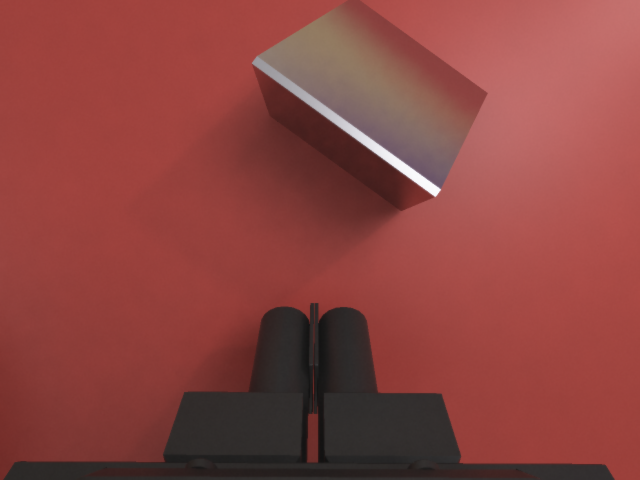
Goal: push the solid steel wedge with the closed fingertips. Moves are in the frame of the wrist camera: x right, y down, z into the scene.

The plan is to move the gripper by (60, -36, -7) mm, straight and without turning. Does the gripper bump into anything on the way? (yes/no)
no

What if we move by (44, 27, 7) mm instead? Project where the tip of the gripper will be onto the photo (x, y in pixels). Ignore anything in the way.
(462, 413)

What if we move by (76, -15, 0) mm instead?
(586, 273)
